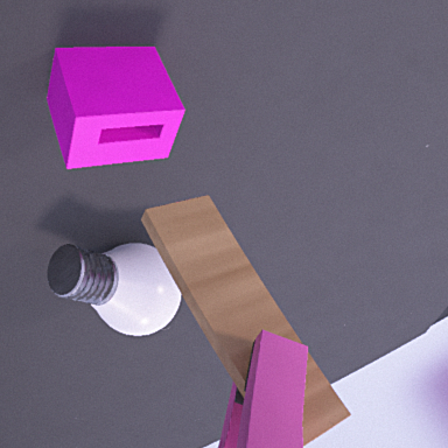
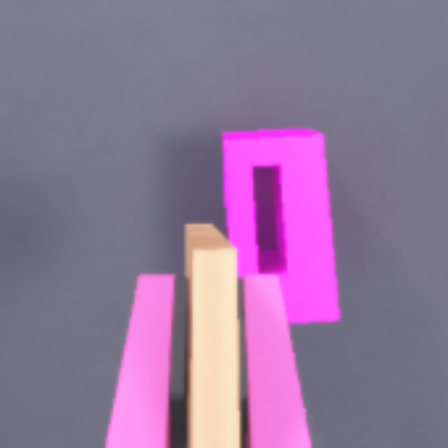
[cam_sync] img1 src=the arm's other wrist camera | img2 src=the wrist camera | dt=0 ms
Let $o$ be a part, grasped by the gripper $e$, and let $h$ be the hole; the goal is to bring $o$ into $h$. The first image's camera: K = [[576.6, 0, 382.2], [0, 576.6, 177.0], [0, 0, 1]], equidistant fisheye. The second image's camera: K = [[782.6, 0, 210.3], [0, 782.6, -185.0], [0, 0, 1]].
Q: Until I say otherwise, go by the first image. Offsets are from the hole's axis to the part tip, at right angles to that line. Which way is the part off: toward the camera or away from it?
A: Toward the camera, 16.7 mm.
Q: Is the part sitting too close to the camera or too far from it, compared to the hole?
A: Too close
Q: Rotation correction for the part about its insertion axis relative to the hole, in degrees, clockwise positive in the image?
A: -3
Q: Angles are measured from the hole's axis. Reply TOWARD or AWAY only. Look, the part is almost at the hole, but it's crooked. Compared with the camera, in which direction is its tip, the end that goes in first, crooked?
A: TOWARD
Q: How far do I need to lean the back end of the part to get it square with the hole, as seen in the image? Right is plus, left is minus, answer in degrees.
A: -4°
